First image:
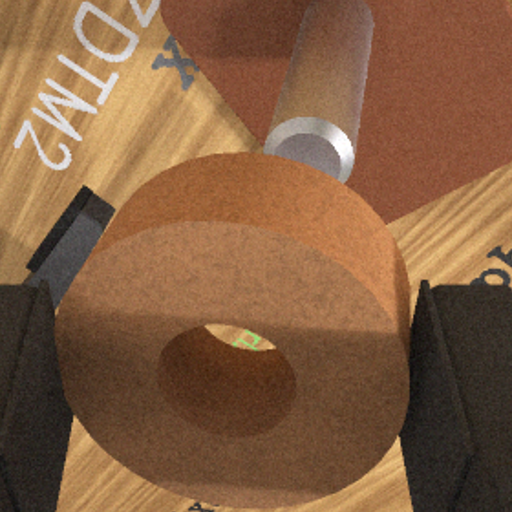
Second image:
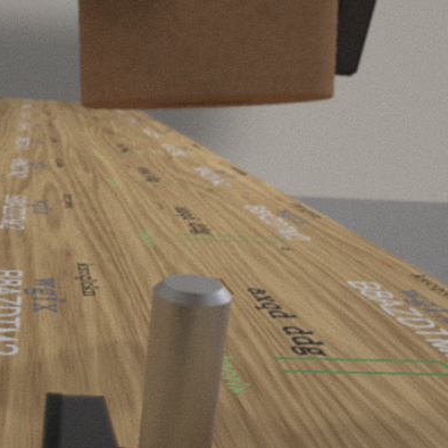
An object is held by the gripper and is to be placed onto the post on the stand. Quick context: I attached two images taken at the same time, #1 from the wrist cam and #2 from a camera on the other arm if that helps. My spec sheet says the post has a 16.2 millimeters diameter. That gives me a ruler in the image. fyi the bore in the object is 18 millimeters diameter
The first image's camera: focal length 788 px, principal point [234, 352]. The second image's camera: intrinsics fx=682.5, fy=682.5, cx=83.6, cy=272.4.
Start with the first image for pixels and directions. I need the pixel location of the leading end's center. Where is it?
[251, 300]
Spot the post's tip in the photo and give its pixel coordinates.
[306, 164]
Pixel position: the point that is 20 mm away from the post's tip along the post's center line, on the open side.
[291, 231]
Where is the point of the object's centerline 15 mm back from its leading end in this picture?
[232, 361]
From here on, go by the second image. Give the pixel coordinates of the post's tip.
[193, 283]
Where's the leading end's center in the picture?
[203, 103]
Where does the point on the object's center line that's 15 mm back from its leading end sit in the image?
[203, 18]
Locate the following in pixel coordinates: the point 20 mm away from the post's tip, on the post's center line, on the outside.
[203, 187]
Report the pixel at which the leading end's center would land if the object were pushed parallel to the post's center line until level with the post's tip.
[183, 287]
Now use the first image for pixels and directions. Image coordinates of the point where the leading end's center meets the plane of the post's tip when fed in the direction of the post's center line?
[285, 167]
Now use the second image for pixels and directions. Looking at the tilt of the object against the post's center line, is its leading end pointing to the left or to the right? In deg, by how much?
right, 6.0°
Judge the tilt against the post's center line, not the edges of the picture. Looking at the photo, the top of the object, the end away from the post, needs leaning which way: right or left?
right
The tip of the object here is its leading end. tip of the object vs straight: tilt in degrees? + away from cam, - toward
-5.8°
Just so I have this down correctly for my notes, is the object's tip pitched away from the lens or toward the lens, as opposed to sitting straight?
Toward
